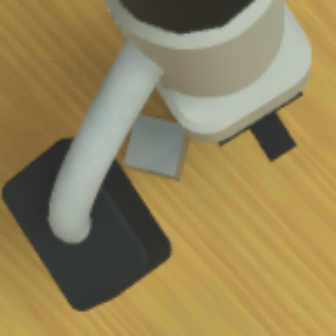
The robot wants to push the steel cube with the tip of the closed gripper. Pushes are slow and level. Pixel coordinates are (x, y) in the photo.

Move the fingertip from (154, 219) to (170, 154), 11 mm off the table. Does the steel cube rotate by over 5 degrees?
Yes

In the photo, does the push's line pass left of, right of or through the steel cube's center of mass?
Right of it

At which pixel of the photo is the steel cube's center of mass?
(158, 148)

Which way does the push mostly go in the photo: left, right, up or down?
up
